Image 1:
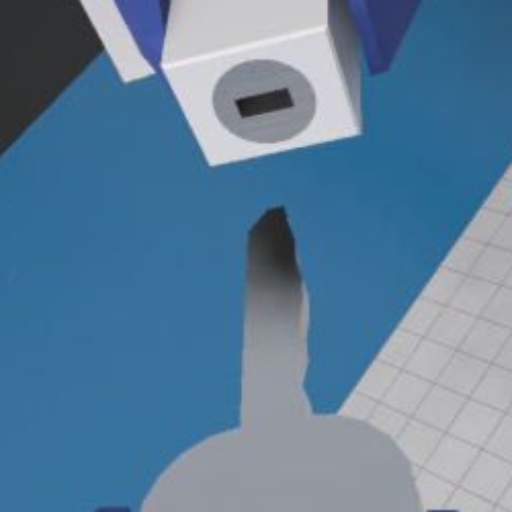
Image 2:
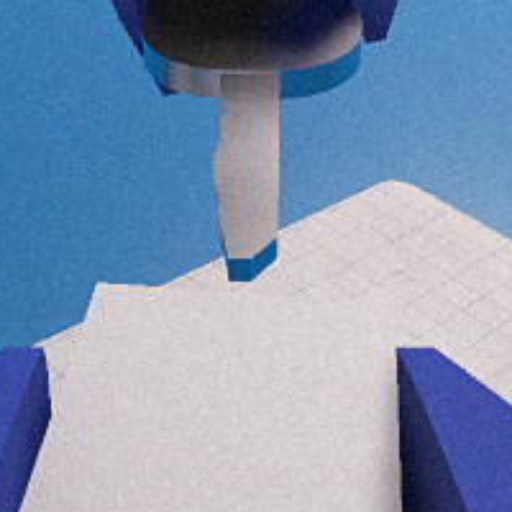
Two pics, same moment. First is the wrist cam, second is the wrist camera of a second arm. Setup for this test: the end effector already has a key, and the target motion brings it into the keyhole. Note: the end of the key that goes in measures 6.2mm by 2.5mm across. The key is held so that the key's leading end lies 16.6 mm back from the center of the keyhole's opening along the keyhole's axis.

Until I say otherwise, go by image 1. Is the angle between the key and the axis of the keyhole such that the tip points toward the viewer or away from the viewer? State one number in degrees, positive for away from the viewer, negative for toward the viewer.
+6

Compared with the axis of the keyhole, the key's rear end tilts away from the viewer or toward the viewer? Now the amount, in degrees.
6° toward

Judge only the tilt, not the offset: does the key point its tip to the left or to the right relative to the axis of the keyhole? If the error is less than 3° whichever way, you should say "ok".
ok

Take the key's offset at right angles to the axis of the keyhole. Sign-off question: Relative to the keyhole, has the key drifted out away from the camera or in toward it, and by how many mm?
Out away from the camera, 1.3 mm

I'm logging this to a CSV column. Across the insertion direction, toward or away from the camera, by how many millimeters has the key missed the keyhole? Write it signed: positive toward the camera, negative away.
-1.3

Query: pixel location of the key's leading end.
(279, 216)

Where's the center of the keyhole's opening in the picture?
(264, 103)

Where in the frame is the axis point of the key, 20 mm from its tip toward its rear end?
(278, 353)

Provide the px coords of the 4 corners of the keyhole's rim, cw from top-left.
(233, 99), (287, 87), (294, 106), (241, 118)

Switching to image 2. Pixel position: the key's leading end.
(239, 269)

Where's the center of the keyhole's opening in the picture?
(242, 382)

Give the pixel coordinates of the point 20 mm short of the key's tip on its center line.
(246, 135)

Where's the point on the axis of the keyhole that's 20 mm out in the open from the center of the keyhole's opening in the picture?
(264, 227)

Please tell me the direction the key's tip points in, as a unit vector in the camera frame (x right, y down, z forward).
[-0.05, 0.59, -0.80]

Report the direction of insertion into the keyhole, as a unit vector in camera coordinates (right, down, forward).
[-0.11, 0.51, -0.85]

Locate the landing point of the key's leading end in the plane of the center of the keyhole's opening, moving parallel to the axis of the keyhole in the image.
(217, 403)

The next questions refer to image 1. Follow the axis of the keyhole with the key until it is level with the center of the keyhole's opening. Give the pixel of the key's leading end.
(283, 113)

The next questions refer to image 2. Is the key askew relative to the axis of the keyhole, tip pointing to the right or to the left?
right

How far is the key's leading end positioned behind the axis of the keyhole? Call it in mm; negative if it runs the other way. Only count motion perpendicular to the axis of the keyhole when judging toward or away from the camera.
+2.2

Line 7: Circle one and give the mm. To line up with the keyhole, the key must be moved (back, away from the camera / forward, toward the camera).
Forward, toward the camera, 2.2 mm

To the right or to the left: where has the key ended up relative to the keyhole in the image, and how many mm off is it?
To the left, 1.5 mm

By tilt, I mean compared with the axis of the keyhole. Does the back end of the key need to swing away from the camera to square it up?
Yes

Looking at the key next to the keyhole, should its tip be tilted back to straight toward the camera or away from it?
Its tip should be tilted back toward the camera.
